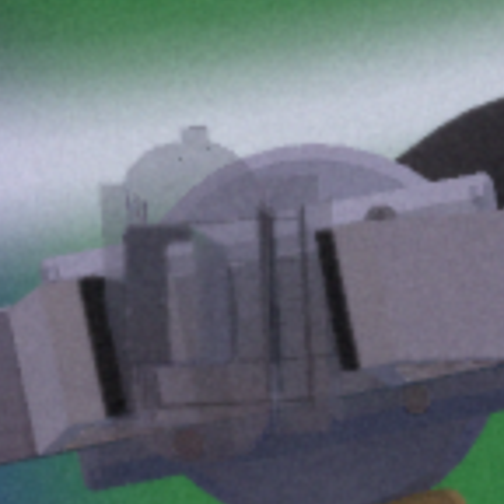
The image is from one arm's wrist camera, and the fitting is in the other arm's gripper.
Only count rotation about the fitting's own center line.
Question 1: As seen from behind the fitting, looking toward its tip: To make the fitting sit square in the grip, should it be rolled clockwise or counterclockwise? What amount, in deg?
clockwise, 8°

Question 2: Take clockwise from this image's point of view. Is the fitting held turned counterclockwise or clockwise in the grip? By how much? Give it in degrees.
clockwise, 8°
